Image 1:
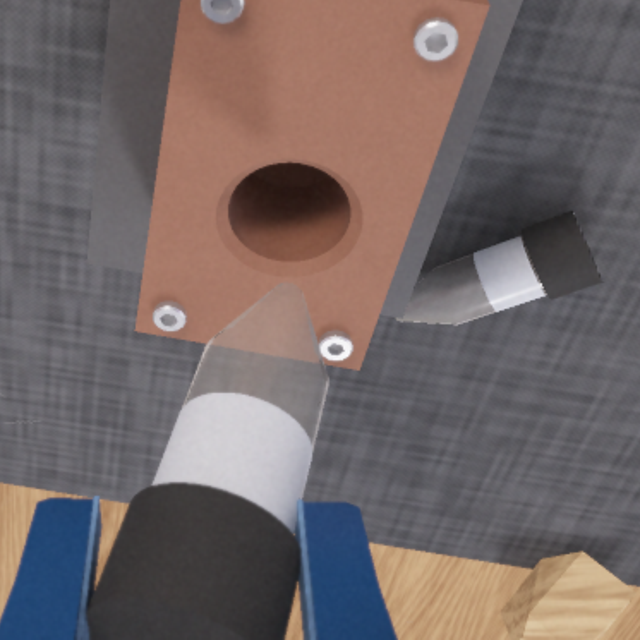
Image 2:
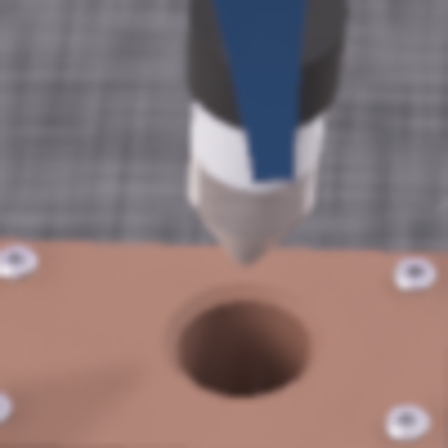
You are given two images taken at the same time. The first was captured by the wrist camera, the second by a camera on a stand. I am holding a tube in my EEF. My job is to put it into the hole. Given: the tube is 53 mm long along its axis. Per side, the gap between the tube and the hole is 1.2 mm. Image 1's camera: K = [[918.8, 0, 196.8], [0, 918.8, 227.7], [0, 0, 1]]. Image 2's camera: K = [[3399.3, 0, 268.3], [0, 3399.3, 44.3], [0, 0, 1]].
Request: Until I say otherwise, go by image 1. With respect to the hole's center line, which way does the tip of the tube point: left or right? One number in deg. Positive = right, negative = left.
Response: 11
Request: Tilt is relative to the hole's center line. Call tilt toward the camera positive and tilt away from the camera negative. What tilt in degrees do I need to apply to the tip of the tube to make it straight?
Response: -4°
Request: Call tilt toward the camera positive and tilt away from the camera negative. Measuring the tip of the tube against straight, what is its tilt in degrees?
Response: +4°
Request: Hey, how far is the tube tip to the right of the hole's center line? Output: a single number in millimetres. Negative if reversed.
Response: 0.4
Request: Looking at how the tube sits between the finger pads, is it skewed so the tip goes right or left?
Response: Right
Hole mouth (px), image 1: (288, 220)
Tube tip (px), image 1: (289, 293)
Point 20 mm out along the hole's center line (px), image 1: (285, 307)
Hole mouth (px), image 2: (244, 339)
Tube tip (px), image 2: (246, 253)
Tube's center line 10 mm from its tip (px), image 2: (250, 210)
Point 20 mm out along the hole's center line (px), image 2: (239, 236)
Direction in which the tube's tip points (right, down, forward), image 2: [-0.06, 0.63, 0.78]
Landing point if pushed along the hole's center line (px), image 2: (249, 337)
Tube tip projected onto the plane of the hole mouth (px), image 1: (291, 224)
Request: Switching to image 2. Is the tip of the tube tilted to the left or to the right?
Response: The tip is tilted to the left.
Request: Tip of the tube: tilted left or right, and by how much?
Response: Left by 4°
